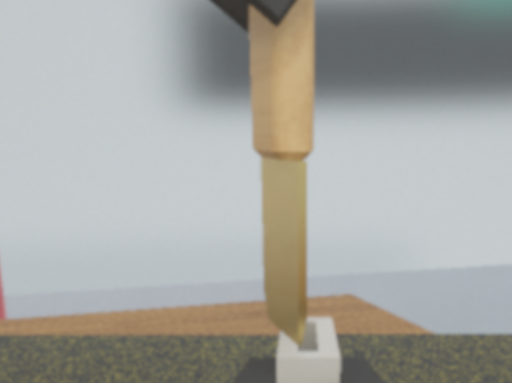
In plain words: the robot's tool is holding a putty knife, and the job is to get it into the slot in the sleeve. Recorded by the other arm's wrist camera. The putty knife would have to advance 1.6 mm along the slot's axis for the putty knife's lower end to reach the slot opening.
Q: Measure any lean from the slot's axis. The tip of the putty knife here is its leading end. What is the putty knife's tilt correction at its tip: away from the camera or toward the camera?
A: The tip needs 4° toward the camera.
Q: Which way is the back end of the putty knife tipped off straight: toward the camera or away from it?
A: The back end is tipped toward the camera.
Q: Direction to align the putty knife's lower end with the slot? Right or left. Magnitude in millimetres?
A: Right, 6.4 mm
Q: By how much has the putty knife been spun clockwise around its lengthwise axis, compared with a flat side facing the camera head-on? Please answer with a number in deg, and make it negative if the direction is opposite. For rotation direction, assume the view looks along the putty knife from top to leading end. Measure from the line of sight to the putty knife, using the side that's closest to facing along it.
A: -20
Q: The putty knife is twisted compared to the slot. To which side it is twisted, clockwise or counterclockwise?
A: Counterclockwise
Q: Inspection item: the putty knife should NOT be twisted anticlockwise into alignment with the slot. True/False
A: True
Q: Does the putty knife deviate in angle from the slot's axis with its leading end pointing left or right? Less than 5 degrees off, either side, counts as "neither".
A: neither
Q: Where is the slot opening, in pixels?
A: (307, 335)
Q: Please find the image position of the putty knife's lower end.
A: (284, 331)
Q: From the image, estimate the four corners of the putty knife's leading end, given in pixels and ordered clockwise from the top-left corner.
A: (268, 319), (272, 319), (301, 345), (297, 345)
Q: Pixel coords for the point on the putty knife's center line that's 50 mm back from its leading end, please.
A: (281, 139)
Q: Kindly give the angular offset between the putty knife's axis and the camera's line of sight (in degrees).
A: 70 degrees
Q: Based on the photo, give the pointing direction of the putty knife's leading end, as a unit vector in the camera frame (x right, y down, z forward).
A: [0.00, 0.95, 0.31]
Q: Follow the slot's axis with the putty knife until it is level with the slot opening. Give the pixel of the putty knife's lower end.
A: (284, 337)
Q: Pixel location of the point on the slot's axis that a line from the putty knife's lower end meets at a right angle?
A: (307, 329)
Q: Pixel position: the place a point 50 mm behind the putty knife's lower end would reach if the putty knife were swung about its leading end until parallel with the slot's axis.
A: (282, 140)
